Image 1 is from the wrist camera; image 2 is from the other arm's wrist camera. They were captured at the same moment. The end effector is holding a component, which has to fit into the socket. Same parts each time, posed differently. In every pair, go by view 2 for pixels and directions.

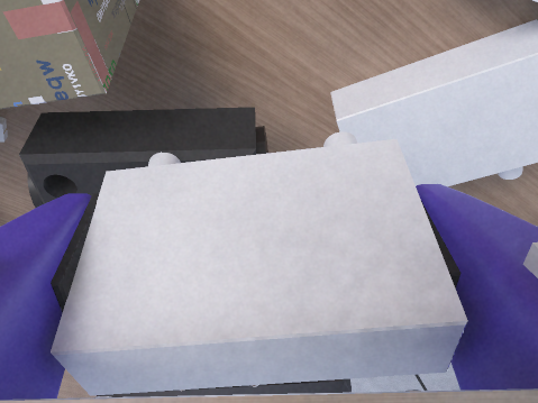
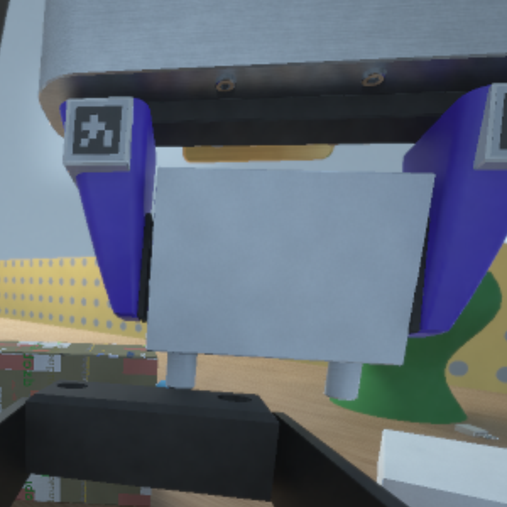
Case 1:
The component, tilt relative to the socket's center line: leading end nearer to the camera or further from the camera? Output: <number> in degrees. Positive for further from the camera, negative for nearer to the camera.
0
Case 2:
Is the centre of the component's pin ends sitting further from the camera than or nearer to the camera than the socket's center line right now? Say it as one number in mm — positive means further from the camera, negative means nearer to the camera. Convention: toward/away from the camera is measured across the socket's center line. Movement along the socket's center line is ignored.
11.2
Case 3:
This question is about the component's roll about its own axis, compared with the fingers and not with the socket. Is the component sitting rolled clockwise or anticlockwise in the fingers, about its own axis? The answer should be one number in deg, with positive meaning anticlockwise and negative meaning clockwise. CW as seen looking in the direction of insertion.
6
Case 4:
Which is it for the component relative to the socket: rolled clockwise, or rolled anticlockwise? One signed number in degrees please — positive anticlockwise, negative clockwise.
6

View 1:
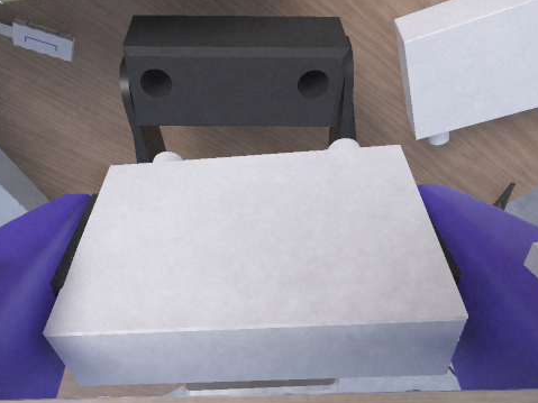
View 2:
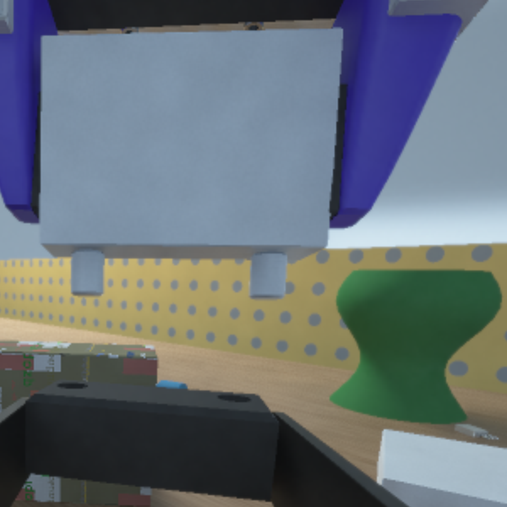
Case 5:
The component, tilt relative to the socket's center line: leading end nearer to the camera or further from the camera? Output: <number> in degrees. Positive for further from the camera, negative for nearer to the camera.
-5
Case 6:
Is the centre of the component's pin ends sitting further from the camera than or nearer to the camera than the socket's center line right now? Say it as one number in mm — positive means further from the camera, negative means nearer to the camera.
-5.9
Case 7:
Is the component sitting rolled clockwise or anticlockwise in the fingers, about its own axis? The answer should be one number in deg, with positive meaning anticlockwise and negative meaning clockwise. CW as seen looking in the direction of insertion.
4
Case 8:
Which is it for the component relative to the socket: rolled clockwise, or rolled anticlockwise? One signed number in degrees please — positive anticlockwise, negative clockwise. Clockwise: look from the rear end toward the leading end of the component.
7

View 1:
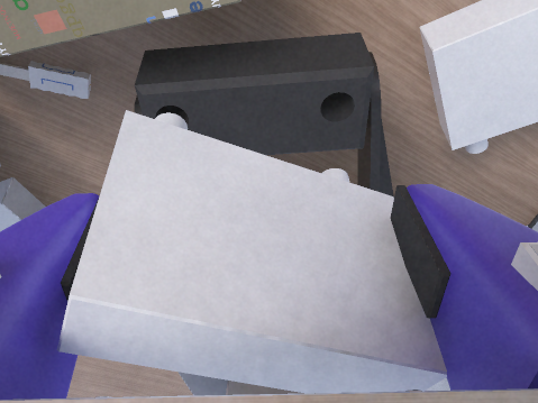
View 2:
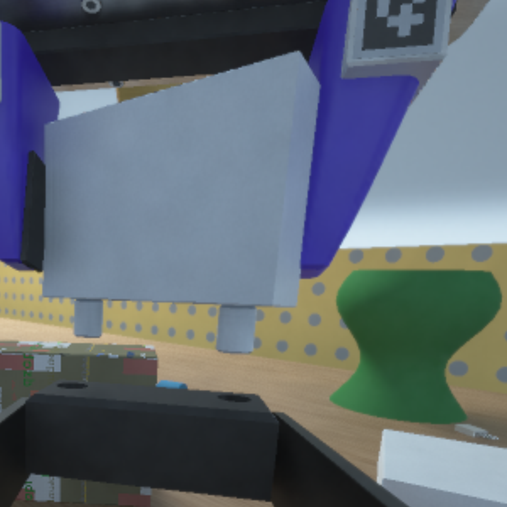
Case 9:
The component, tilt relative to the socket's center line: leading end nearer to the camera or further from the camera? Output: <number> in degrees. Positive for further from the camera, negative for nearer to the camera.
0
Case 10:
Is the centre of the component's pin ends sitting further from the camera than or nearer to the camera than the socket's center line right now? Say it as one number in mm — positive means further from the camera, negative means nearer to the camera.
-3.1
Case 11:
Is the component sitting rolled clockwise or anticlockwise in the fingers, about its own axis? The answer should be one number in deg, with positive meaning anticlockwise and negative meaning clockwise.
-24
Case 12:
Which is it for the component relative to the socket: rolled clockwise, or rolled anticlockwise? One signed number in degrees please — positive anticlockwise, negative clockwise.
-27
